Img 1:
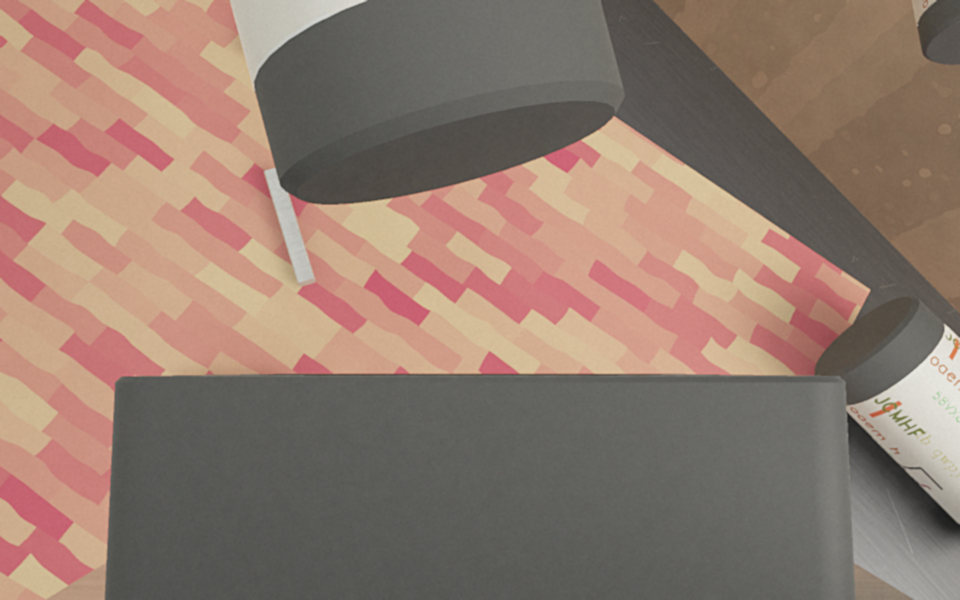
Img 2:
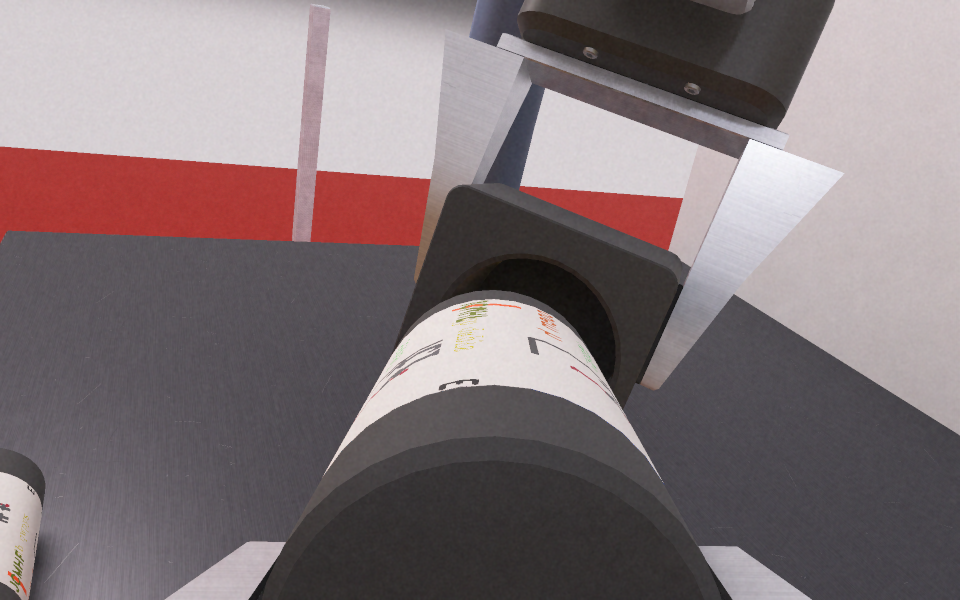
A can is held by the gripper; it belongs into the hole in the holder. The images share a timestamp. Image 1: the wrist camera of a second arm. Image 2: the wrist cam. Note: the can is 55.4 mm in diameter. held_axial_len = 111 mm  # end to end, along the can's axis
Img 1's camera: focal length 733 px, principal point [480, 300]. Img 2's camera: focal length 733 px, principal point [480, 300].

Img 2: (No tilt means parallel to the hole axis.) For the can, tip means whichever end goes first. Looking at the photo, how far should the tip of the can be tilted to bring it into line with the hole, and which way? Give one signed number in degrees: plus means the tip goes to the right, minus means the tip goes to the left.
16.0°

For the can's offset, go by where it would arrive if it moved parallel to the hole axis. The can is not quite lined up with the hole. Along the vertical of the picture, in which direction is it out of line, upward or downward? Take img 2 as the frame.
Downward
